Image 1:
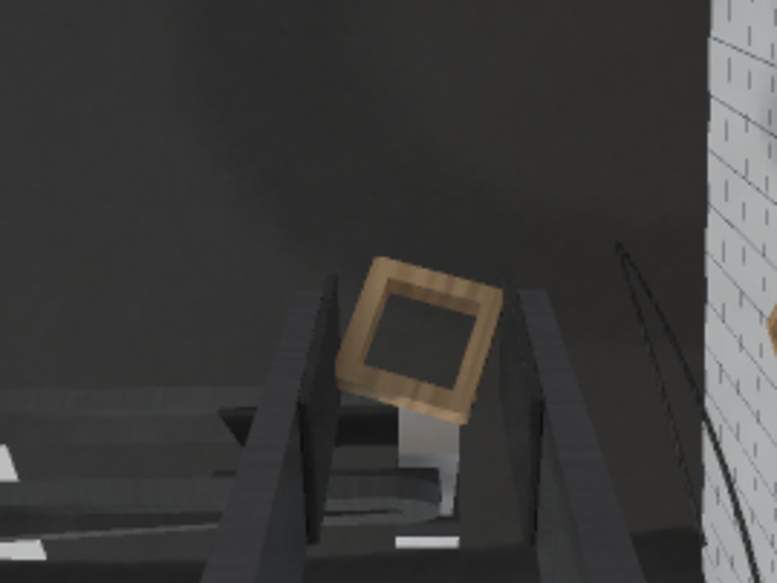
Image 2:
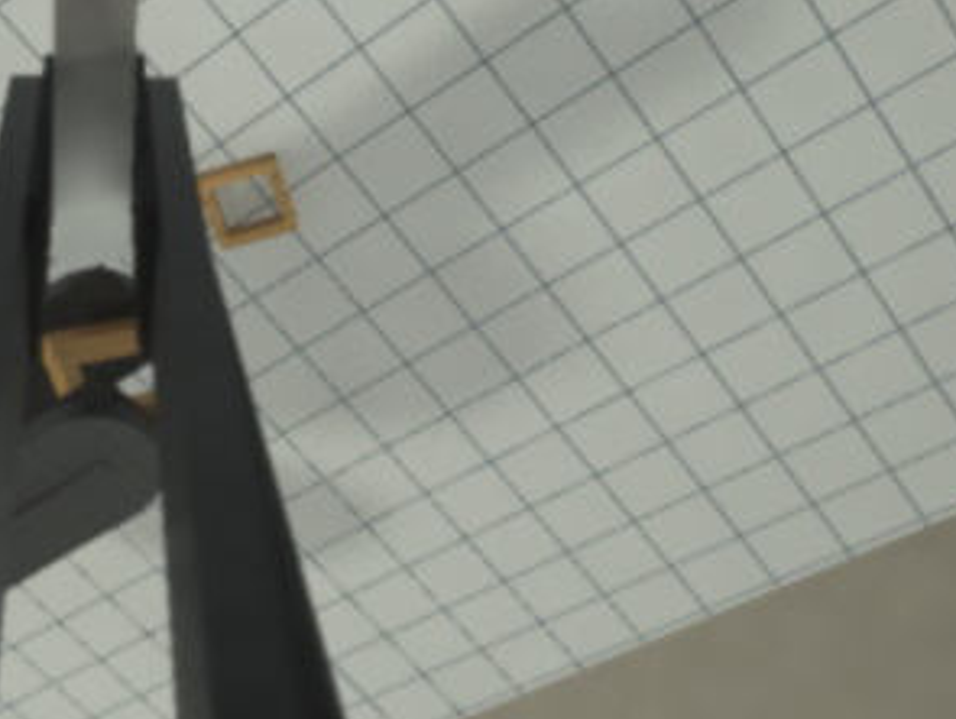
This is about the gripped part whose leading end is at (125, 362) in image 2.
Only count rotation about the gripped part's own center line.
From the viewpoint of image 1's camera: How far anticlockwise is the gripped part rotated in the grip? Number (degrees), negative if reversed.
-18
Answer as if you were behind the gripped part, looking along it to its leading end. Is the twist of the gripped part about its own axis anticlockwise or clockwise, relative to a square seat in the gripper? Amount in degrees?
18 degrees clockwise
